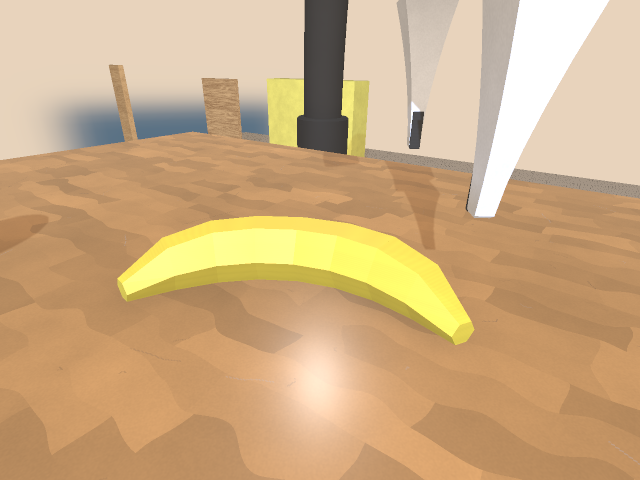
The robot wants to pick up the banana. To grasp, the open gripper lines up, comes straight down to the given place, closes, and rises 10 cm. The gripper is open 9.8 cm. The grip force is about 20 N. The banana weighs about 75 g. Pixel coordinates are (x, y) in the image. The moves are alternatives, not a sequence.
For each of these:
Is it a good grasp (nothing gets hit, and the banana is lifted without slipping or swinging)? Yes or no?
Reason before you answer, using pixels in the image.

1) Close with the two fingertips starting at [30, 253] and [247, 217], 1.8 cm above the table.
Way in: clear.
Between the pads: nothing. They close 0.8 cm to the side of it.
Answer: No

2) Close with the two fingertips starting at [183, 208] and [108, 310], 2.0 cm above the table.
Way in: clear.
The fingers overlap it by 0.2 cm from their tips.
They meet a corner or a slope.
That's too steep for friction to hold.
Answer: No

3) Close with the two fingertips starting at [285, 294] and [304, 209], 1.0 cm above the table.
Way in: clear.
The fingers overlap it by 1.7 cm from their tips.
Width at the pads: 3.0 cm
Once gripped, the pads press on it head-on.
Weight: about 75 g
Center of mass: [296, 259], 0.5 cm horizontally from the middle of where it's gripped
The pads can hold that.
Answer: Yes

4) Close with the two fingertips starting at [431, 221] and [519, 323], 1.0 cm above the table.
Way in: clear.
Between the pads: nothing. They close 1.4 cm to the side of it.
Answer: No

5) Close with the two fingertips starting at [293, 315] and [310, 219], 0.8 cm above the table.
Way in: clear.
The fingers overlap it by 1.9 cm from their tips.
Width at the pads: 3.2 cm
Once gripped, the pads press on it about 5° from head-on.
Weight: about 75 g
Center of mass: [296, 259], 1.0 cm horizontally from the middle of where it's gripped
The pads can hold that.
Answer: Yes
